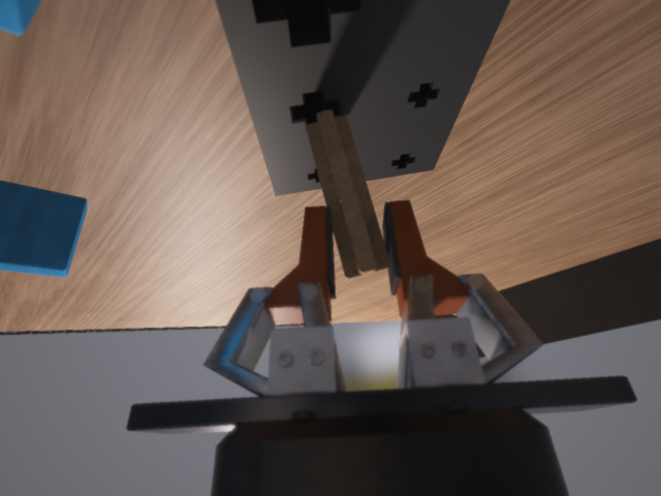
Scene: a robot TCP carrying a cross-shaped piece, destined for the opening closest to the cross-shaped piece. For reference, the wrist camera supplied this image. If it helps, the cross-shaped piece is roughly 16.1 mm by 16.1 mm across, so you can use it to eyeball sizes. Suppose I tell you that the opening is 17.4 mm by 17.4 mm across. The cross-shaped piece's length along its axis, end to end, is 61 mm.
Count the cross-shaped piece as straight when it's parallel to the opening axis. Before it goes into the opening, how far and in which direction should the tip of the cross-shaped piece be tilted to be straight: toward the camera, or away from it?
8.6° away from the camera
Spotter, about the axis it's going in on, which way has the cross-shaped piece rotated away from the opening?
Counterclockwise
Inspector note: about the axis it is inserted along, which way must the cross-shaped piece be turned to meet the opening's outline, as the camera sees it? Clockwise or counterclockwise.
clockwise
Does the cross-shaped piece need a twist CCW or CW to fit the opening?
It needs a 6.3° twist CW.
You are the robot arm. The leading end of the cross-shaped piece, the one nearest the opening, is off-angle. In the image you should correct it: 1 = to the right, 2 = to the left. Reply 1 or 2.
1
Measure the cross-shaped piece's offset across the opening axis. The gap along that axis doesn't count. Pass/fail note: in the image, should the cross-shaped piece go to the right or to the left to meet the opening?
To the left
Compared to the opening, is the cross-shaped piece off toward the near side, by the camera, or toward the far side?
Toward the far side, 5 mm.
